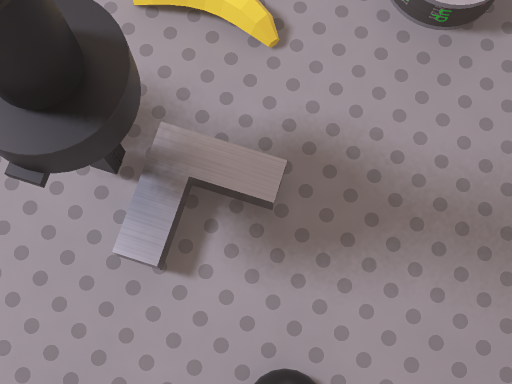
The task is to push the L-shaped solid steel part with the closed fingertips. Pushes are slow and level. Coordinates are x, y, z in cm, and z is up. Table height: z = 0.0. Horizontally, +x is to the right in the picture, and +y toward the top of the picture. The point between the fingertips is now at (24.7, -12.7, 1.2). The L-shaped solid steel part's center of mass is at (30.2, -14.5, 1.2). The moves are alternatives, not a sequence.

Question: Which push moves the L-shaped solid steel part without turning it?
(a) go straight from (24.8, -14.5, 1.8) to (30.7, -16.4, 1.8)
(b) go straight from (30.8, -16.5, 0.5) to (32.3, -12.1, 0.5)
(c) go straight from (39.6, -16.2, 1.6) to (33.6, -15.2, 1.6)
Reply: (c)
